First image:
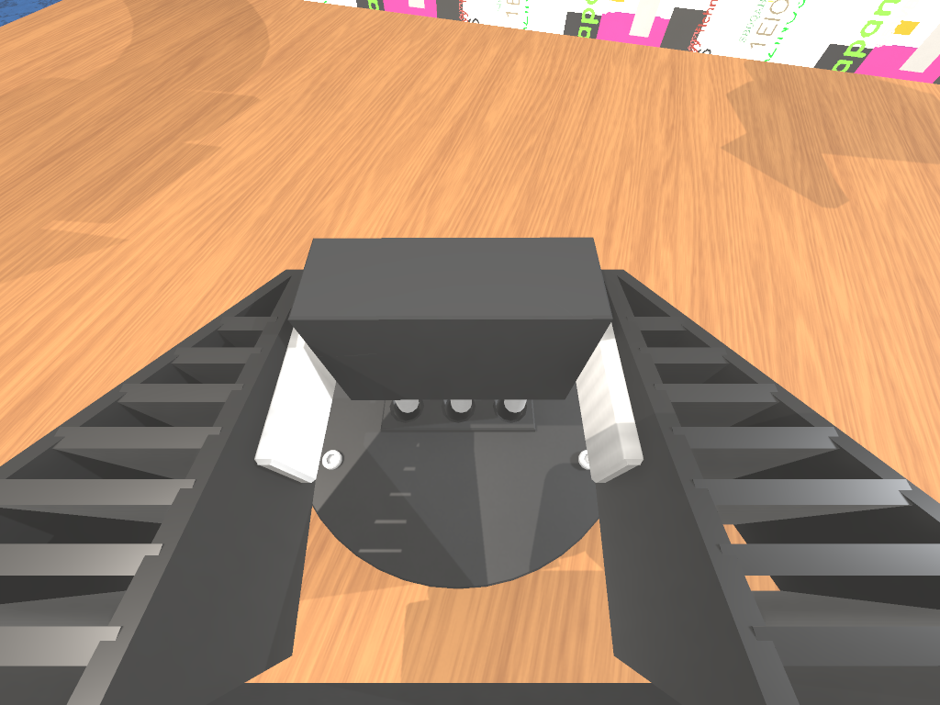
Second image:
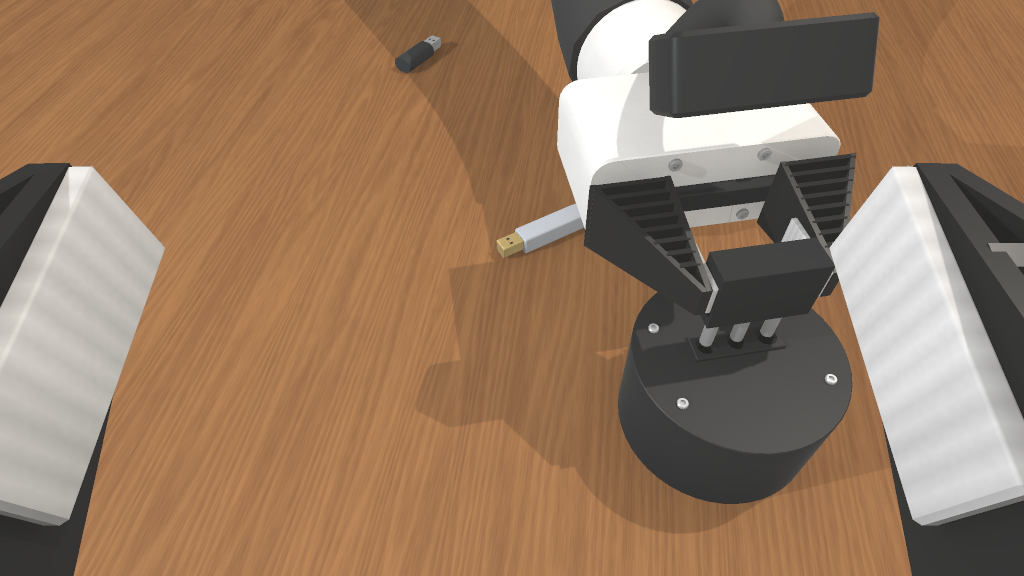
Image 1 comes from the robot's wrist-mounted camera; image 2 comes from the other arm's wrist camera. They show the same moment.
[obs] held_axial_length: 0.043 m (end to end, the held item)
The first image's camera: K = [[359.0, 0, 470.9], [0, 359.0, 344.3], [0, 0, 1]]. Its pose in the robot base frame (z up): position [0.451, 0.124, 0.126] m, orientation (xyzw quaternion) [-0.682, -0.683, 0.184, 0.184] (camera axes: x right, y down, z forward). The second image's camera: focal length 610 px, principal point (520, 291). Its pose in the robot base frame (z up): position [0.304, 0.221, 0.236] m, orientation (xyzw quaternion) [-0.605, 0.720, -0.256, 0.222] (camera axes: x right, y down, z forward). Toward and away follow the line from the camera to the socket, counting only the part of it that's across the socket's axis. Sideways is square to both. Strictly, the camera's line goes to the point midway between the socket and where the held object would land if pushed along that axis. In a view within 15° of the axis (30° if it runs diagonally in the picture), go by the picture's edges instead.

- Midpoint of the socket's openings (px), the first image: (458, 406)
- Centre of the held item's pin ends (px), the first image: (461, 402)
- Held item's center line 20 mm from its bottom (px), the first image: (458, 361)
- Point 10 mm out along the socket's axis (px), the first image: (456, 389)
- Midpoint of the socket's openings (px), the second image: (736, 340)
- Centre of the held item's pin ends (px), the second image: (736, 336)
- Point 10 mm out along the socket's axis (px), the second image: (743, 325)
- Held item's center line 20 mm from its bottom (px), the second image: (751, 303)
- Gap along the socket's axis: 2.7 mm
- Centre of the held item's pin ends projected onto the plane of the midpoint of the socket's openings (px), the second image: (734, 340)
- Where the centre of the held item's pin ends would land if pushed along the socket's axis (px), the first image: (461, 406)
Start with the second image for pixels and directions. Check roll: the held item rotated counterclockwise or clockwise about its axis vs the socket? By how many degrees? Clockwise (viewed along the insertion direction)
0°
